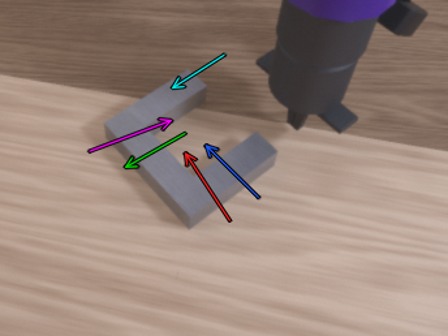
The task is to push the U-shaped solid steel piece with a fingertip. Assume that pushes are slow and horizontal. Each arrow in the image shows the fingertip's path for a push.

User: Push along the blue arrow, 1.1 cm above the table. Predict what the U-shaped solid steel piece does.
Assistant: It slides, and turns counterclockwise by about 15° (seen from above).
